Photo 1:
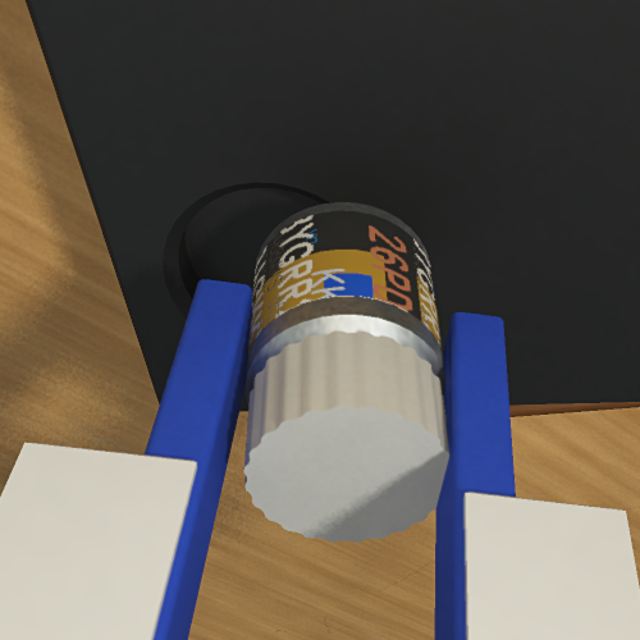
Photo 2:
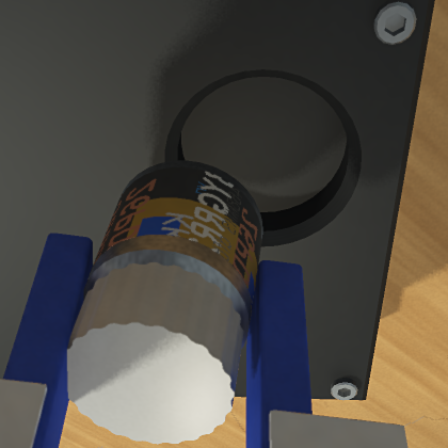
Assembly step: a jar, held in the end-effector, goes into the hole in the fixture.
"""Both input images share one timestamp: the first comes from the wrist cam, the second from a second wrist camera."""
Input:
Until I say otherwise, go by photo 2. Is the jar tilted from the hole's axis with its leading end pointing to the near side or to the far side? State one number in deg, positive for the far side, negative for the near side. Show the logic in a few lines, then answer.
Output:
If it were straight, the jar would be seen about 35° from end-on
It's seen about 35° from end-on
Its rear end leans 35 - 35 = 0°
Answer: 0
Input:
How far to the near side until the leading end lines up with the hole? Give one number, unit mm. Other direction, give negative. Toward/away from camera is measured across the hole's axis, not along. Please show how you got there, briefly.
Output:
Photo 2: leading end at (191, 220), hole at (261, 166)
Photo 1: leading end at (343, 271), hole at (272, 280)
Let g be the gap along the axis, d the offset away from photo 2's camera, and s the offset to the right in photo 2
s ≈ -11.0 mm
In photo 2 it looks 9.1 mm out along the axis: 0.51 g + 0.86 d + 0.07 s = 9.1
In photo 1 it looks -3.1 mm out along the axis: 0.6 g - 0.79 d + 0.13 s = -3.1
Solving: g = 6.9 mm, d = 7.4 mm
Answer: 7.4
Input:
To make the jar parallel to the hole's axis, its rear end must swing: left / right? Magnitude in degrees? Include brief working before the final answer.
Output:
Leading end at (191, 220)
30 mm back along its center line: (158, 341)
If it were straight, that would be at (171, 343)
The difference has a component of 13.2 px left
At about 7.05 px/mm, that's 13.2 / 7.05 = 1.9 mm
Its rear end leans asin(1.9 / 30) = 4° that way, so its leading end points right
Answer: 4 degrees right
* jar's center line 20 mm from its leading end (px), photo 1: (346, 365)
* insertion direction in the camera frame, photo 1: [0.00, -0.74, 0.67]
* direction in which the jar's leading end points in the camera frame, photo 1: [-0.06, -0.75, 0.66]
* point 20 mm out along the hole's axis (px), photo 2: (258, 238)
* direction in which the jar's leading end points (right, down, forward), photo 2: [0.13, -0.72, 0.68]
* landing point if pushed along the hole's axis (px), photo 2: (194, 197)
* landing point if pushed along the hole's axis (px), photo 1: (345, 243)
